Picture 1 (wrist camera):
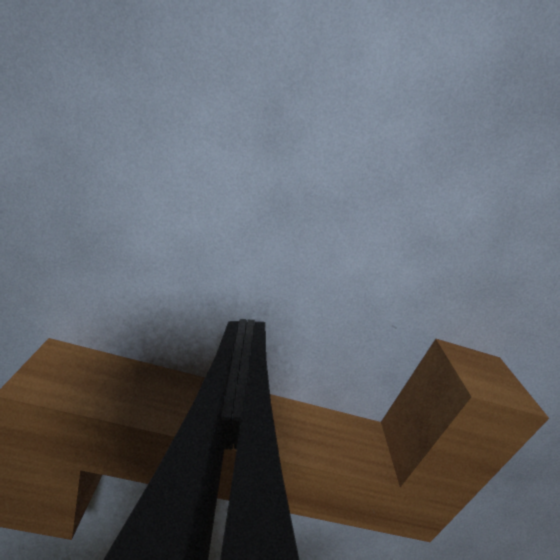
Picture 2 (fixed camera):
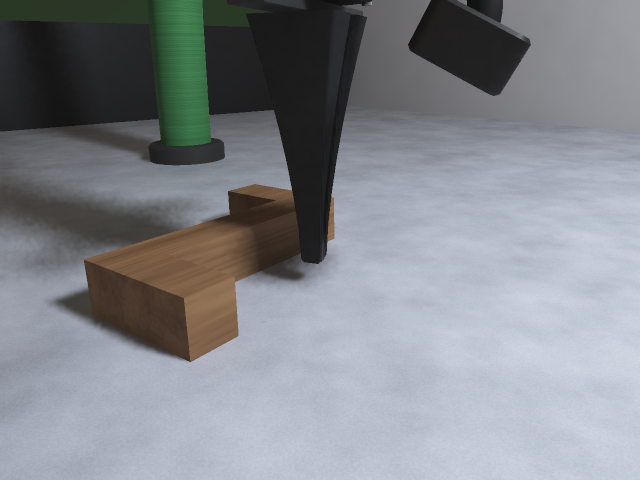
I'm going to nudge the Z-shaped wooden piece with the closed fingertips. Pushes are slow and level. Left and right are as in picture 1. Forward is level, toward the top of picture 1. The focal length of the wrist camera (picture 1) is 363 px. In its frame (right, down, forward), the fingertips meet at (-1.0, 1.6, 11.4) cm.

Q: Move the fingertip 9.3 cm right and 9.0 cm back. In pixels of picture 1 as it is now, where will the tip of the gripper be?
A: (474, 505)

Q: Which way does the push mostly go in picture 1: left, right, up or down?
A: right

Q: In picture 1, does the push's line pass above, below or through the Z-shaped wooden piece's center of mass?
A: Above it

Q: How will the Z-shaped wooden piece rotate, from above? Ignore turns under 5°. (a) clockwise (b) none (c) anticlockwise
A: a

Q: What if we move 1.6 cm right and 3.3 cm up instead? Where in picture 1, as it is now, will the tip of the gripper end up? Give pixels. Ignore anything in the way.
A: (306, 416)

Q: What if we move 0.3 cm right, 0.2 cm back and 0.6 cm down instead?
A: (257, 327)
